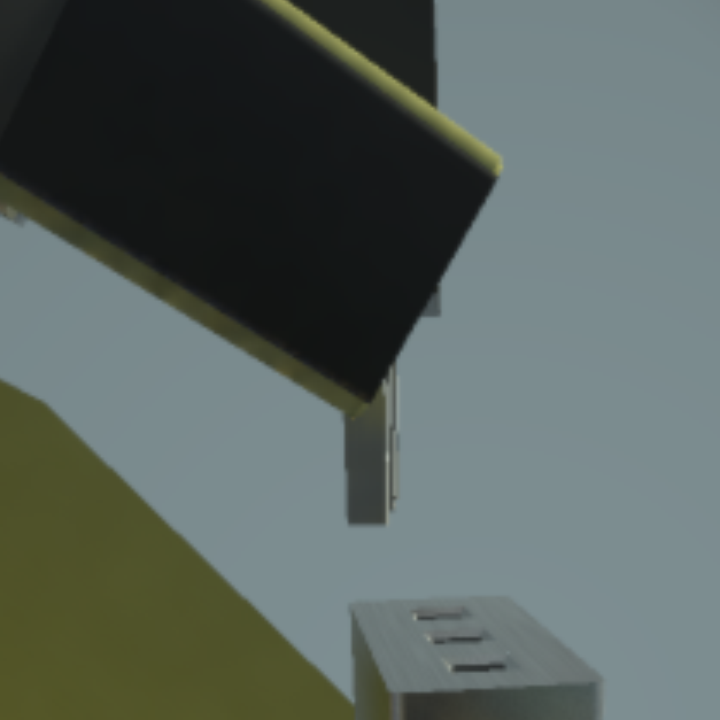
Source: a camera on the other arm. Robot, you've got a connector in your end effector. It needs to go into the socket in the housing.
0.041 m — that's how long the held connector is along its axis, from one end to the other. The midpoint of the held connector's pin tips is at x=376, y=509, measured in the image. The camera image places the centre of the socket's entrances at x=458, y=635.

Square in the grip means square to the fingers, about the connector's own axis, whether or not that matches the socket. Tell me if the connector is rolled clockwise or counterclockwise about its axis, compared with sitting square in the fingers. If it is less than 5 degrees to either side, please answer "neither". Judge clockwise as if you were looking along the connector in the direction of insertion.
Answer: clockwise
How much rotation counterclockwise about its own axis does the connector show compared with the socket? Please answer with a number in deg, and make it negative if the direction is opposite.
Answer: -9
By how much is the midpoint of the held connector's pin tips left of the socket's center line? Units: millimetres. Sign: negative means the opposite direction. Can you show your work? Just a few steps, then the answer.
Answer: Leading end at x=376, y=509, socket at x=458, y=635
Gap along the axis ≈ 12.0 mm
Pushed straight in, it lands at x=380, y=629
Its miss has a component of 78.1 px left
Scale that way ≈ 9.99 px/mm
Offset = 78.1 / 9.99 = 7.8 mm
=> 7.8
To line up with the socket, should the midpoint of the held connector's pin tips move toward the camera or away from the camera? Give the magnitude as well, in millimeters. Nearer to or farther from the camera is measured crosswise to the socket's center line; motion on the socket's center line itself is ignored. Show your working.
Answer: Leading end at x=376, y=509, socket at x=458, y=635
Gap along the axis ≈ 12.0 mm
Pushed straight in, it lands at x=380, y=629
Its miss has a component of 8.4 px away from the camera
Scale that way ≈ 2.04 px/mm
Offset = 8.4 / 2.04 = 4.1 mm
=> toward, 4.1 mm
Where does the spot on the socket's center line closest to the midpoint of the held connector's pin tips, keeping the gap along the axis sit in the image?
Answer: x=457, y=512
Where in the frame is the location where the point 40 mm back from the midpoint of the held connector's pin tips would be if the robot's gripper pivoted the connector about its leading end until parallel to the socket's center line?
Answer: x=360, y=53
